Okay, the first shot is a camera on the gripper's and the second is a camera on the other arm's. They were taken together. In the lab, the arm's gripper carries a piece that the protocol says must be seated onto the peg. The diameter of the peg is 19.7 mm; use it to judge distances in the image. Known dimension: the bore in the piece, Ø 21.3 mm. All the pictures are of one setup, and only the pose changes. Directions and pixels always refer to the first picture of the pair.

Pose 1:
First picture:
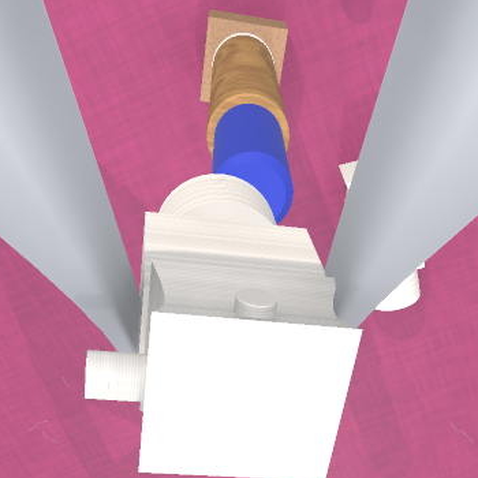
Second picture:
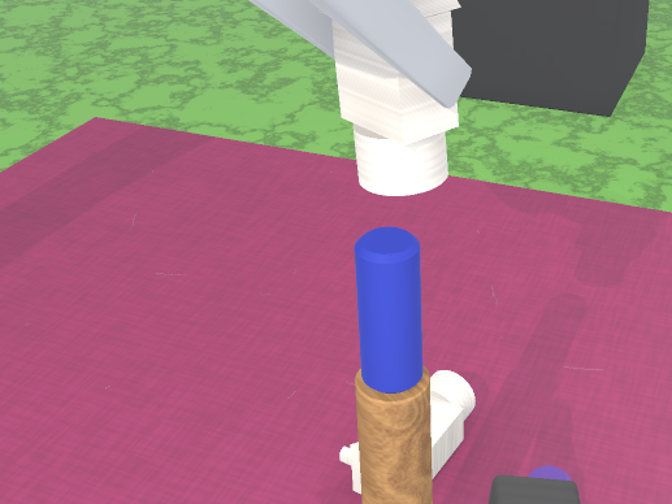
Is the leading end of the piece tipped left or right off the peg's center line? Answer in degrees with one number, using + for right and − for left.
-5

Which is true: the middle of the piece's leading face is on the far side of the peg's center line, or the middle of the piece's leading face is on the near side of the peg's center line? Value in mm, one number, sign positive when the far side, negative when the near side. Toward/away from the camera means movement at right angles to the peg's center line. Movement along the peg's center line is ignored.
-0.3

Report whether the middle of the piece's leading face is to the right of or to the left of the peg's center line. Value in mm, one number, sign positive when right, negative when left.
-8.3
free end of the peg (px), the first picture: (252, 196)
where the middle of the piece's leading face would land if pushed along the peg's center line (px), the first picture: (217, 195)
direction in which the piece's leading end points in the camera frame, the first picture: [-0.11, -0.57, 0.82]

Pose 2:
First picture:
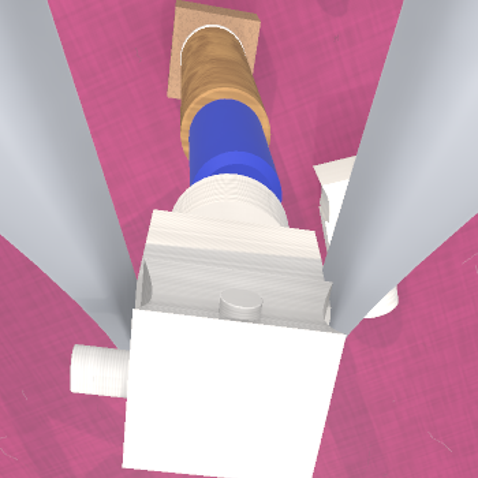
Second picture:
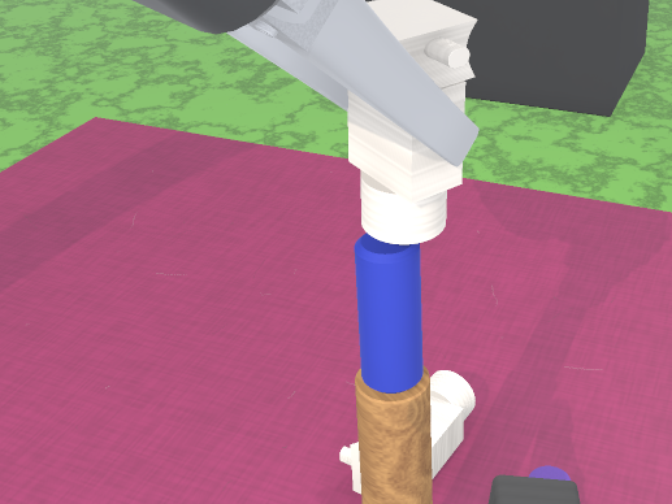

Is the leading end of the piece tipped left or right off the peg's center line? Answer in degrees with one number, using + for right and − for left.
3

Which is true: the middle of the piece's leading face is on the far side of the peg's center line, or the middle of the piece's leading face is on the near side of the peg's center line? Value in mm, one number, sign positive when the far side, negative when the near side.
4.9

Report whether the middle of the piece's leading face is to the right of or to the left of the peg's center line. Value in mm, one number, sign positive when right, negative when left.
-2.7
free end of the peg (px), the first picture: (236, 201)
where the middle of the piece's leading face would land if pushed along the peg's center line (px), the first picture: (227, 224)
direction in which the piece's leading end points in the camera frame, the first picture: [-0.03, -0.57, 0.82]

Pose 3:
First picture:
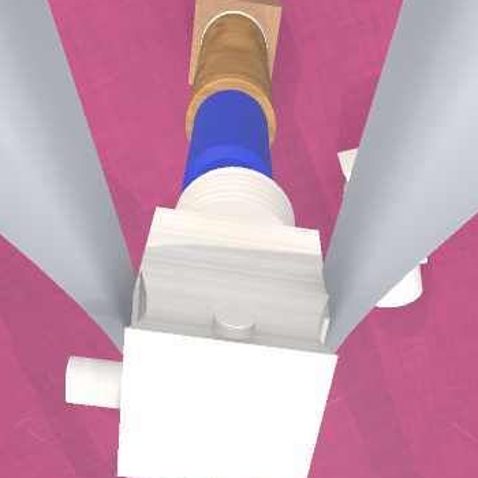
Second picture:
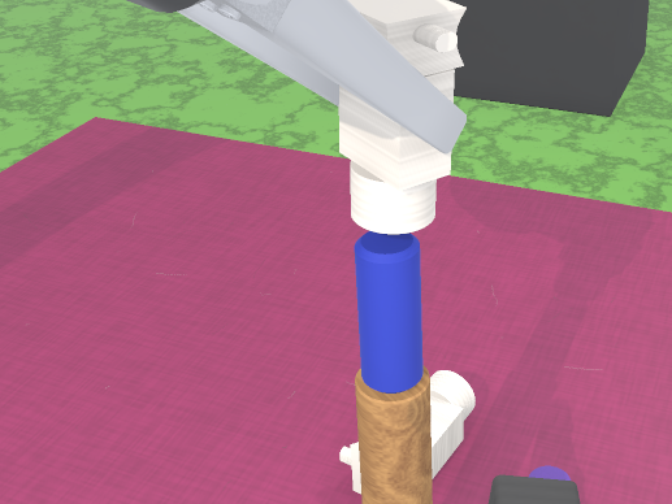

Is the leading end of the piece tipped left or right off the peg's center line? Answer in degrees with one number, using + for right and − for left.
1

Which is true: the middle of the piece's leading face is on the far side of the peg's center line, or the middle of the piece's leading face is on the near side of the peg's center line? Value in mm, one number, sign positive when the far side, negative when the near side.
4.1

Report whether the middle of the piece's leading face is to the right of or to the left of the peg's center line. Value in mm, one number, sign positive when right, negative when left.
1.6
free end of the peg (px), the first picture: (228, 194)
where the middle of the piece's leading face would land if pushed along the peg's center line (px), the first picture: (234, 213)
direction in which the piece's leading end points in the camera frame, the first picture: [0.00, -0.62, 0.78]
